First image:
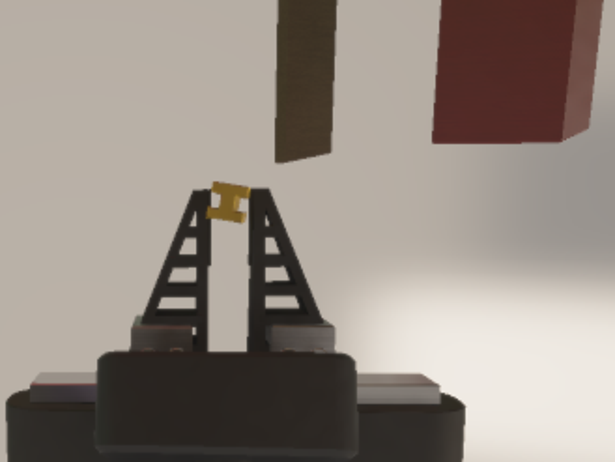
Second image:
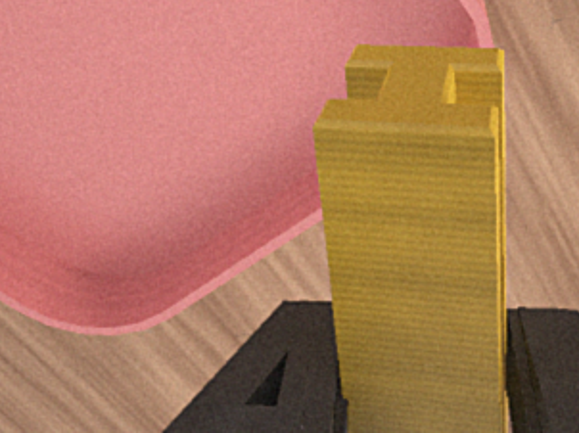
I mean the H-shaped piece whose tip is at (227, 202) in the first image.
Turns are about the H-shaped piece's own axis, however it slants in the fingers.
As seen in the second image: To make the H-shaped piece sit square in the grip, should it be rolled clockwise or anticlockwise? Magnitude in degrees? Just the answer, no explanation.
Anticlockwise, 10°
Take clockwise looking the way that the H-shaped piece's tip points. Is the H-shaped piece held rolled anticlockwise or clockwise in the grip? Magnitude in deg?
Anticlockwise, 10°
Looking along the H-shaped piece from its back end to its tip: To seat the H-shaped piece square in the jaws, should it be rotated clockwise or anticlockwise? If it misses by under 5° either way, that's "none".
Clockwise
